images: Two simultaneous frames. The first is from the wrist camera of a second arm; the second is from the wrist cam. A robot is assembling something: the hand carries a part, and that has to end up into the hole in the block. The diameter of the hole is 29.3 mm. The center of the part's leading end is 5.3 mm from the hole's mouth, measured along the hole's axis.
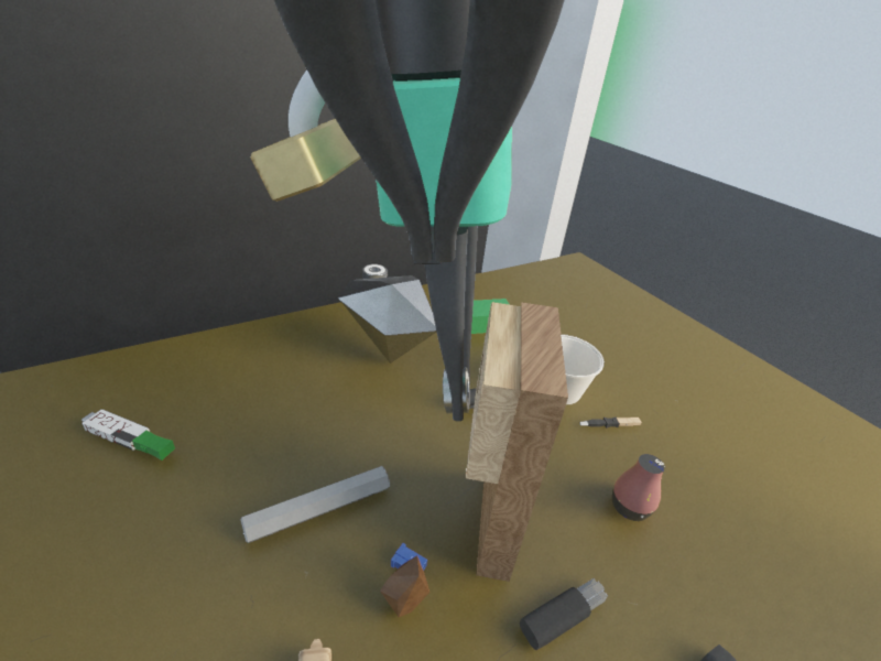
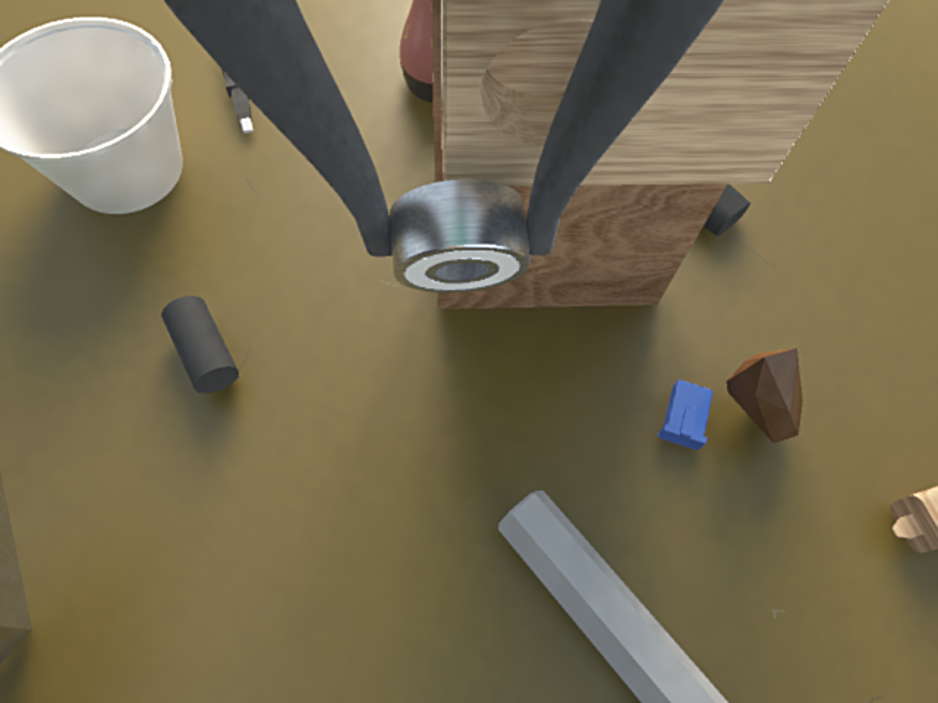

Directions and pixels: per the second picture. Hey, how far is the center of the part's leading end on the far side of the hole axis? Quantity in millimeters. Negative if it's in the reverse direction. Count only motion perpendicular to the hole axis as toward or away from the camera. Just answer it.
25.7
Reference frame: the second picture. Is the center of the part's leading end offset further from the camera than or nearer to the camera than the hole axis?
further
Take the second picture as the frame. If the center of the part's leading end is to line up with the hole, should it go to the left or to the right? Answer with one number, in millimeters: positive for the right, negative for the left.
22.3
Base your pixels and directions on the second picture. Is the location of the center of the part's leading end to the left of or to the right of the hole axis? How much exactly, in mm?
22.3 mm left
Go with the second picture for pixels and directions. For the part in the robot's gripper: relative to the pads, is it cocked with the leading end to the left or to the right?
left
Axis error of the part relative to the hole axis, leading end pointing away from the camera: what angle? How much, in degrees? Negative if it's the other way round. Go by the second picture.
-13
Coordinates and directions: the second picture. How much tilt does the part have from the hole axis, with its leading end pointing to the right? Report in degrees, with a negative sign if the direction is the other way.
-1
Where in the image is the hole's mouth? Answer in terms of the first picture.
(479, 375)
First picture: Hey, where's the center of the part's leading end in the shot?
(467, 390)
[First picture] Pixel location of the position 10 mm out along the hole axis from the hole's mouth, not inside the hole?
(462, 372)
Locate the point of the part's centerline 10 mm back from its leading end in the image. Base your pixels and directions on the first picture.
(452, 390)
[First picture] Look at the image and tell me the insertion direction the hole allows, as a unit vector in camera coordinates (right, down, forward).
[0.99, 0.15, -0.07]
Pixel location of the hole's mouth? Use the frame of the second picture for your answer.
(561, 90)
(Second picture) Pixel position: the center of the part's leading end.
(457, 211)
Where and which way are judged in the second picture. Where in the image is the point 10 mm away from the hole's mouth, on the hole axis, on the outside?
(566, 132)
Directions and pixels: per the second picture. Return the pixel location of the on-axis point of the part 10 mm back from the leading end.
(460, 254)
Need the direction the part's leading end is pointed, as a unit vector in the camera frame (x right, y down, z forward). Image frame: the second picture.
[-0.08, -0.97, 0.22]
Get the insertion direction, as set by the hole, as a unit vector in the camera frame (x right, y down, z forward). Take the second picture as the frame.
[-0.04, -0.90, 0.43]
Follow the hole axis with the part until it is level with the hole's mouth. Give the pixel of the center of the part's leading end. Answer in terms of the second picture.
(456, 191)
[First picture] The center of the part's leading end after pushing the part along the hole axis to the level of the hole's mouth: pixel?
(475, 391)
